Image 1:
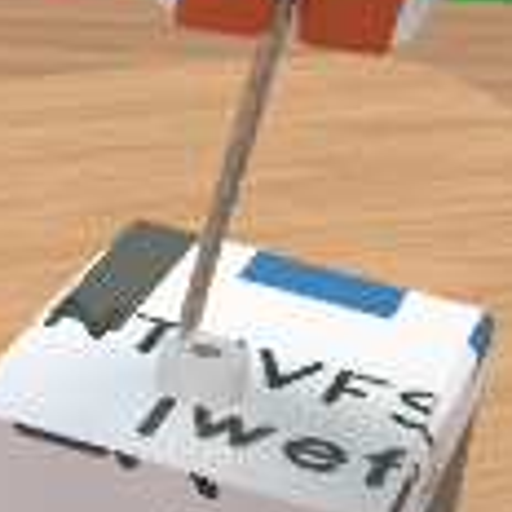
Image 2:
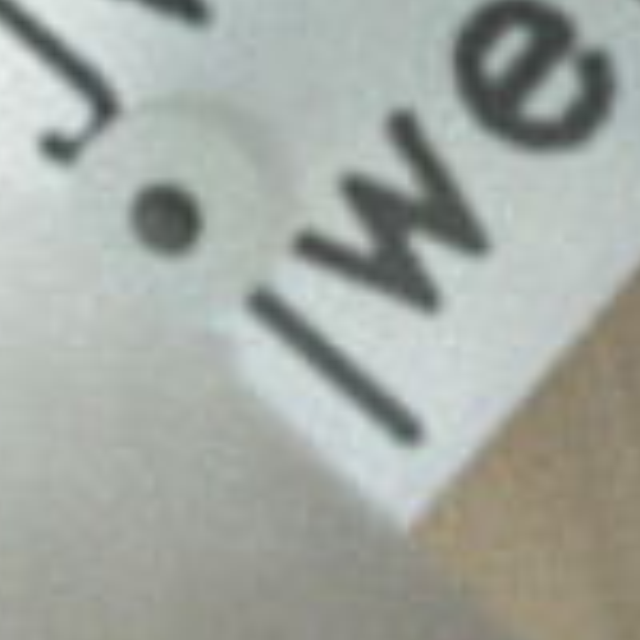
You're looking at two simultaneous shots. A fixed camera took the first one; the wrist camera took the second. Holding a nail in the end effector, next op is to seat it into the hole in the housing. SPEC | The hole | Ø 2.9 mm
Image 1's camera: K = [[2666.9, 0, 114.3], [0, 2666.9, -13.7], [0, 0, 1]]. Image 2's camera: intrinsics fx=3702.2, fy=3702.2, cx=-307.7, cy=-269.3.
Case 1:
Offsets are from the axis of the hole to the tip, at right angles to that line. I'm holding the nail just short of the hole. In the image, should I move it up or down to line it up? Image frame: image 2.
up
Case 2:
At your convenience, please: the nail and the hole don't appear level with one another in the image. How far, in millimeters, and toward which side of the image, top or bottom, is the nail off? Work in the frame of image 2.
Toward the bottom, 3.7 mm
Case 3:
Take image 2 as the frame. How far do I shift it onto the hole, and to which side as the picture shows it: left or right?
3.3 mm to the left
